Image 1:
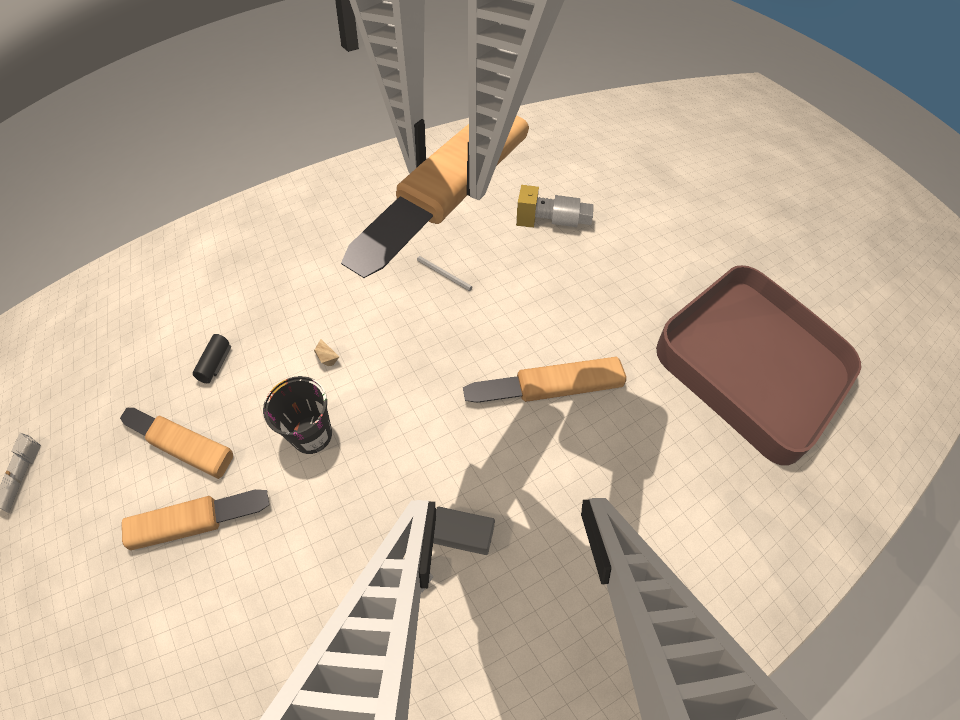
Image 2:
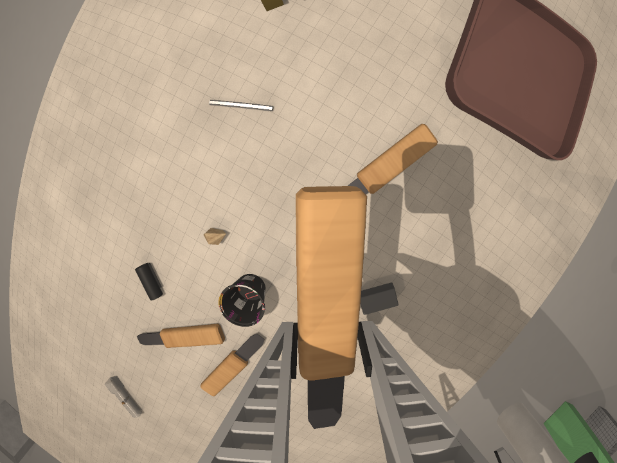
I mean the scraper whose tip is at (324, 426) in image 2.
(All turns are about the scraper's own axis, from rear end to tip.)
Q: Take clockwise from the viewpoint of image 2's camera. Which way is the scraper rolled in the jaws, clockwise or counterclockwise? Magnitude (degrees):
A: Counterclockwise, 10 deg
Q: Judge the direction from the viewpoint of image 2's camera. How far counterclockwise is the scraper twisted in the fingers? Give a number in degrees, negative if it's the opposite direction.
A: 10
